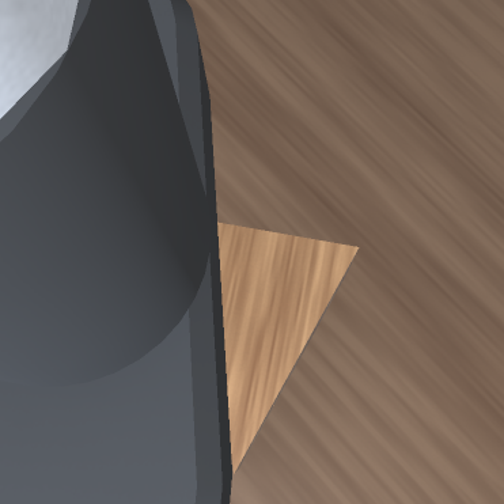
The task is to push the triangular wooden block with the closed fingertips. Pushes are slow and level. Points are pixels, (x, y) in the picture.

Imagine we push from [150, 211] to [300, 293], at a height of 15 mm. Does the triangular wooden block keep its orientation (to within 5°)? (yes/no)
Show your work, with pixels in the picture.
In the picture, it goes mostly right.
The center of mass is at [266, 317].
The push's line passes above the center of mass.
Pushing right, above the center of mass, turns it clockwise.
Answer: no
